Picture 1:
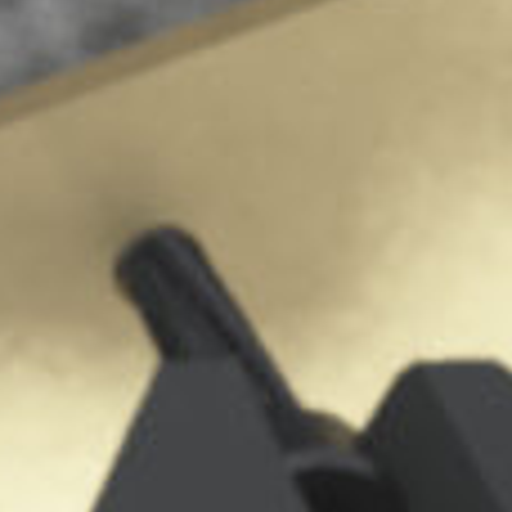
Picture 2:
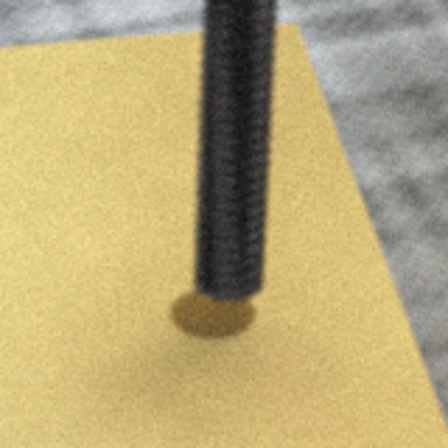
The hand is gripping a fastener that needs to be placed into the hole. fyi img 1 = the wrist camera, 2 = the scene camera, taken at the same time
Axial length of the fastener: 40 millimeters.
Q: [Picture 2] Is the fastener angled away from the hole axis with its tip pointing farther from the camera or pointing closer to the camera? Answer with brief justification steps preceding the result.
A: If it were straight, the fastener would be seen about 54° from end-on
It's seen about 59° from end-on
Its back end leans 59 - 54 = 5° farther from the camera, so its tip points closer to the camera
So: closer
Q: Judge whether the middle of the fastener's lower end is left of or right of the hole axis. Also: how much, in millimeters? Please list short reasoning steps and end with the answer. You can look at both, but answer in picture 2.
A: Tip at [228, 285], hole at [212, 313]
Gap along the axis ≈ 2.5 mm
Pushed straight in, it lands at [227, 310]
Its miss has a component of 15.0 px right
Scale that way ≈ 12.52 px/mm
Offset = 15.0 / 12.52 = 1.2 mm
So: right, 1.2 mm
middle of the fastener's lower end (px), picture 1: [162, 266]
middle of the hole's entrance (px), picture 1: [158, 268]
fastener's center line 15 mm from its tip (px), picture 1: [206, 344]
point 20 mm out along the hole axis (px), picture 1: [247, 376]
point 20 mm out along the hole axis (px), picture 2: [216, 103]
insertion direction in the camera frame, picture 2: [-0.02, 0.83, 0.56]
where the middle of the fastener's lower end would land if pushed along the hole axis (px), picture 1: [153, 255]
